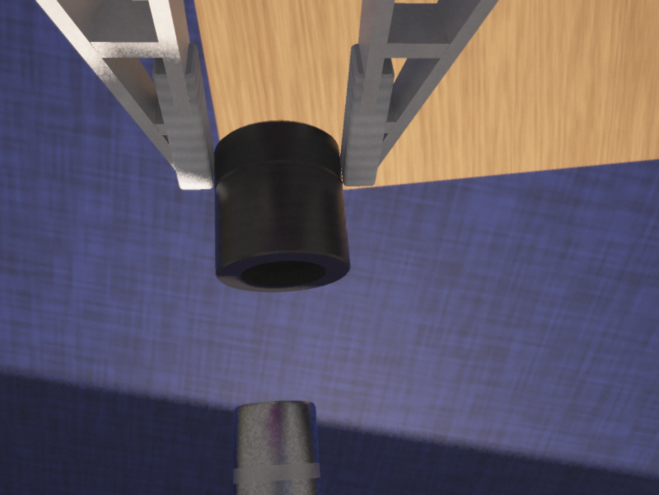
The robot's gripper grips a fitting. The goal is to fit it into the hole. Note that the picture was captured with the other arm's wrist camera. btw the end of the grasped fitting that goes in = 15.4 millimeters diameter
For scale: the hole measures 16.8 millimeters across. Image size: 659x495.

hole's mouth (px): (283, 274)
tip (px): (274, 406)
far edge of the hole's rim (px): (283, 286)
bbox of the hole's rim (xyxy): [240, 260, 326, 286]
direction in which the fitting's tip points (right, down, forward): [-0.07, -0.92, 0.38]
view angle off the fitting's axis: 83.1°
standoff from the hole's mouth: 24 mm
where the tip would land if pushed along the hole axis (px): (269, 282)
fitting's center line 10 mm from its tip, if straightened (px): (277, 462)

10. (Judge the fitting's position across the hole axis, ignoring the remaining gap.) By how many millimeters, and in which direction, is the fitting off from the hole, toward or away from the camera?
5 mm away from the camera

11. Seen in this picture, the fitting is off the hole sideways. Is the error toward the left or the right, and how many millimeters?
Toward the left, 3 mm

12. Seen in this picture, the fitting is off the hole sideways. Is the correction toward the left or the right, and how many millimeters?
Toward the right, 3 mm

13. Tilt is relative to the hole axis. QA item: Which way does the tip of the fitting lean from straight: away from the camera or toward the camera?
The tip leans 2.7° away from the camera.
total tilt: 2.8°
